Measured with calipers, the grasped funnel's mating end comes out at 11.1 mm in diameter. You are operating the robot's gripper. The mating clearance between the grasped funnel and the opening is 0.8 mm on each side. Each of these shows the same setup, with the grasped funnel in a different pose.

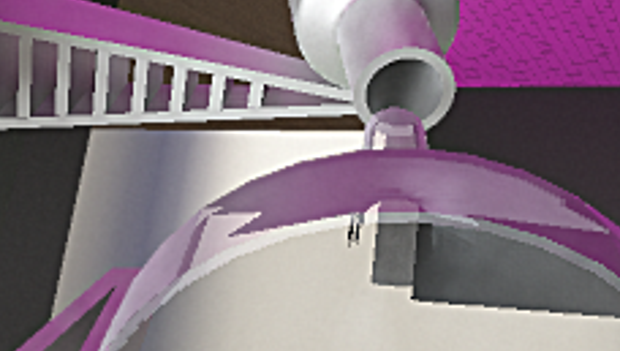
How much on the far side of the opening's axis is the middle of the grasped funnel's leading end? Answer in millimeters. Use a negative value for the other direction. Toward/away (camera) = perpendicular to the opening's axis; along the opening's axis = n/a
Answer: -2.9

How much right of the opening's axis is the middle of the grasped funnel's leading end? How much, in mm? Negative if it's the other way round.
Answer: -3.5

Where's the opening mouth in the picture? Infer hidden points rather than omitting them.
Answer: (404, 93)

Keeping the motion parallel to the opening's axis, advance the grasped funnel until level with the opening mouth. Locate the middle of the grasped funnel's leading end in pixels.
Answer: (378, 85)

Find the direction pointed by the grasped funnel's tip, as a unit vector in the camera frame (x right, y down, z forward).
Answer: [0.01, -0.27, 0.96]

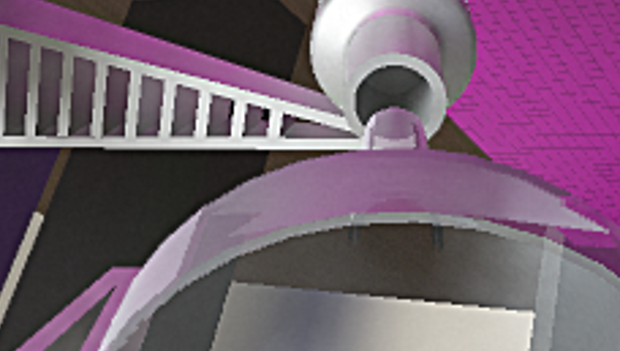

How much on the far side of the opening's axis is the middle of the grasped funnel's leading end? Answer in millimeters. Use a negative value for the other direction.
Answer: 0.0

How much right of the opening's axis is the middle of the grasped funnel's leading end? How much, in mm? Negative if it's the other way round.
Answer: 0.0

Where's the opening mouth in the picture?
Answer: (394, 102)

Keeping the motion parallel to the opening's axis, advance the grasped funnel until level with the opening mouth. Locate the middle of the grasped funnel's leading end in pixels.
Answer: (394, 102)

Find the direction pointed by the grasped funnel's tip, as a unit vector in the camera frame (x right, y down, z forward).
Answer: [0.01, -0.27, 0.96]

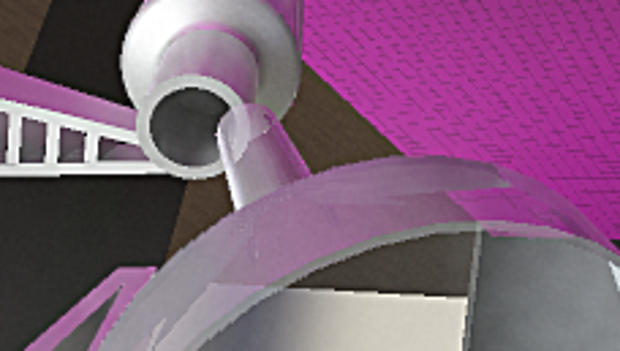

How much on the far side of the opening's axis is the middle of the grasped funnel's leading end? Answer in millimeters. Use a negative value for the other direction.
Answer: -2.8

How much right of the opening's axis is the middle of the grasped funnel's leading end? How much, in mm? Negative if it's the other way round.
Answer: 7.7

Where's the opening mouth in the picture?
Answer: (193, 127)

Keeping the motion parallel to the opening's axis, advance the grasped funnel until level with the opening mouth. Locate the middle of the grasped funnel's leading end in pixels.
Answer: (249, 121)

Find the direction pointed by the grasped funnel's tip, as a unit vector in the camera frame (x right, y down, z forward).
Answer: [-0.31, -0.30, 0.90]

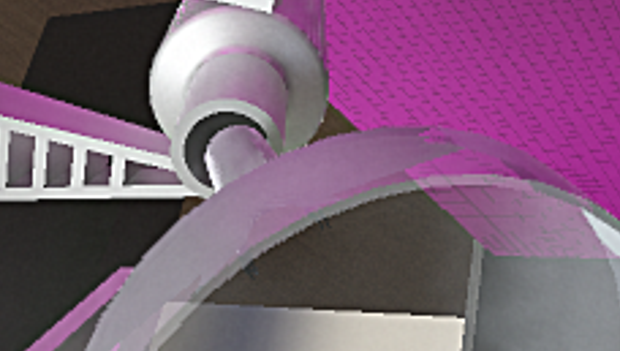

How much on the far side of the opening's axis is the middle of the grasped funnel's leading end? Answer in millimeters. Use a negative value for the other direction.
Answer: -1.2

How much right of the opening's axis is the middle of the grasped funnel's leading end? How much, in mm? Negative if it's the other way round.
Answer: 1.4

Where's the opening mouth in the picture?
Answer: (227, 151)

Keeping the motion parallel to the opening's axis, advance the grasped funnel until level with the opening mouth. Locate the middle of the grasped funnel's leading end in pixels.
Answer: (238, 145)

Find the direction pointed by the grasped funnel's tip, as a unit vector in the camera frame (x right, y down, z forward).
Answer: [-0.34, -0.22, 0.92]

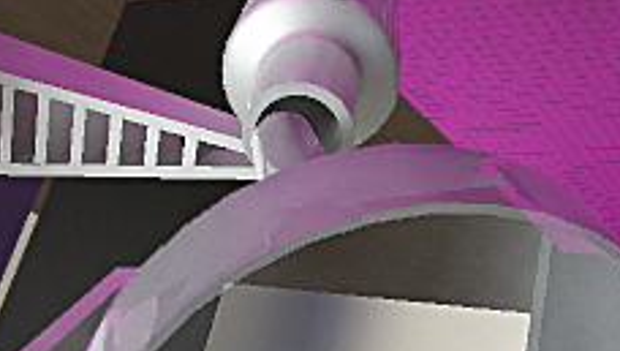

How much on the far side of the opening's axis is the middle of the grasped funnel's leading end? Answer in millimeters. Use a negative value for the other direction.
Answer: 0.5

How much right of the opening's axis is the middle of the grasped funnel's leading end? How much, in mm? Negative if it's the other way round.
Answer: -2.0

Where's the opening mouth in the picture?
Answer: (298, 135)

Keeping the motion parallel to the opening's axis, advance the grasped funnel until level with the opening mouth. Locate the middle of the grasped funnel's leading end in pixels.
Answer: (284, 135)

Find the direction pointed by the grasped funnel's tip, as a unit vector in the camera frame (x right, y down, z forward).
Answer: [-0.23, -0.26, 0.94]

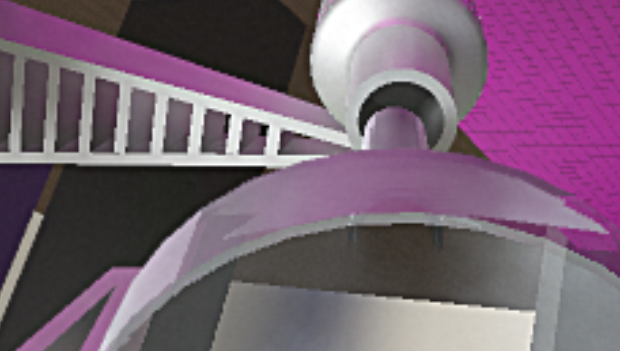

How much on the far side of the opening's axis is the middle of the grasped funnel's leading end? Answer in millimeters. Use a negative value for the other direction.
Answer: 1.4

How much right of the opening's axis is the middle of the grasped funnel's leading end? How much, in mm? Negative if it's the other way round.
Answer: -1.0

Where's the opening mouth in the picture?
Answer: (401, 121)

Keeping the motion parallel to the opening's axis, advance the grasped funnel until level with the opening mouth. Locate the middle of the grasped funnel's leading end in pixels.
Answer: (394, 130)

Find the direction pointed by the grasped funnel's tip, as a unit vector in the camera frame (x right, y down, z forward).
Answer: [0.01, -0.27, 0.96]

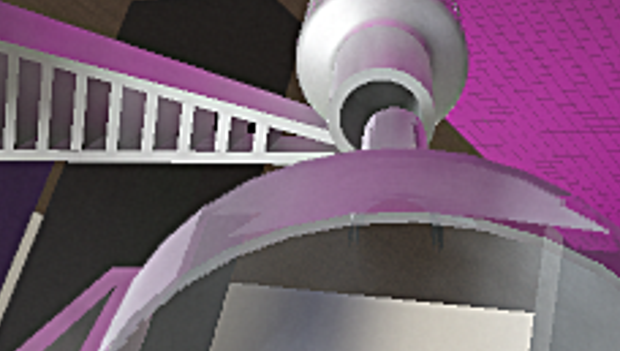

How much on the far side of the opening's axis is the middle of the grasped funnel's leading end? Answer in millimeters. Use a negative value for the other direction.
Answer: 0.0

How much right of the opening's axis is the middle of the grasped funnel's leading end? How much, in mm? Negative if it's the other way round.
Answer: 2.0

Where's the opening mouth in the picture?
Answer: (381, 119)

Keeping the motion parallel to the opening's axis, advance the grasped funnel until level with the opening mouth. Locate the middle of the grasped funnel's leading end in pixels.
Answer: (394, 119)

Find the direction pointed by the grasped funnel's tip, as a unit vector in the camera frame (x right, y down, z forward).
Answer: [0.01, -0.27, 0.96]
